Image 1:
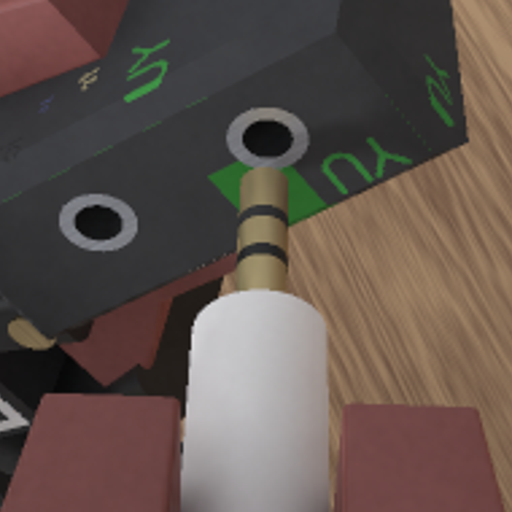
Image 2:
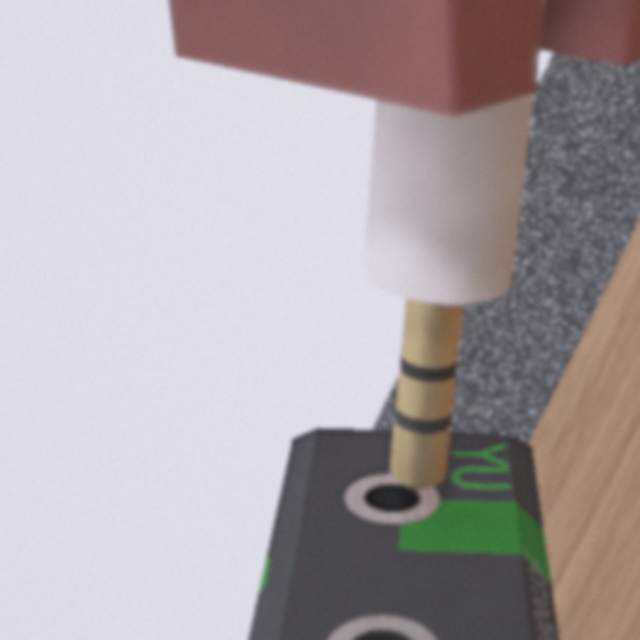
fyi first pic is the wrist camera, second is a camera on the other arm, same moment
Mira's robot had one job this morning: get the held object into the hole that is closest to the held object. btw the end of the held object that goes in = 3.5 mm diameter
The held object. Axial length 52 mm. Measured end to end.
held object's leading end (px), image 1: [264, 178]
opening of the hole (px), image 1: [267, 138]
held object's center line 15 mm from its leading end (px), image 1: [259, 347]
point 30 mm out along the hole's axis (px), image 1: [249, 493]
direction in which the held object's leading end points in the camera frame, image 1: [-0.02, -0.59, 0.81]
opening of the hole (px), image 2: [392, 498]
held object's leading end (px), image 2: [417, 479]
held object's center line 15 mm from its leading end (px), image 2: [438, 258]
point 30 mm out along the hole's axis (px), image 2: [407, 34]
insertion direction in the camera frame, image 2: [-0.04, 0.94, 0.34]
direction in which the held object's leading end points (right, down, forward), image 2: [-0.09, 0.93, 0.35]
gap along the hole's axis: 2 mm
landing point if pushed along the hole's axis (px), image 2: [416, 509]
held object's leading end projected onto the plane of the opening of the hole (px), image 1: [265, 158]
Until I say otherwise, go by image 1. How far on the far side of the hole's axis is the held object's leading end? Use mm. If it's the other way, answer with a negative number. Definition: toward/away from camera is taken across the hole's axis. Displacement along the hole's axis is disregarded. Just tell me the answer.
2
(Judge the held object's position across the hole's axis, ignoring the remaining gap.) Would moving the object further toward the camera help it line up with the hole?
Yes
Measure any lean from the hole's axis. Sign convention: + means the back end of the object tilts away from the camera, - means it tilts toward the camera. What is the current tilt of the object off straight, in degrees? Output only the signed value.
+2.9
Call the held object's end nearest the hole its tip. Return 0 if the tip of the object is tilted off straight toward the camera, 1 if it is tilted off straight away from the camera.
0
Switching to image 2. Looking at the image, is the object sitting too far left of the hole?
No
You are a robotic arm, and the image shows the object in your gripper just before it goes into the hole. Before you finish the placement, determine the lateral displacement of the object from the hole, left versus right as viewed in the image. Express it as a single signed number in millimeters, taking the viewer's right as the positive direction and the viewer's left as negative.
+2 mm
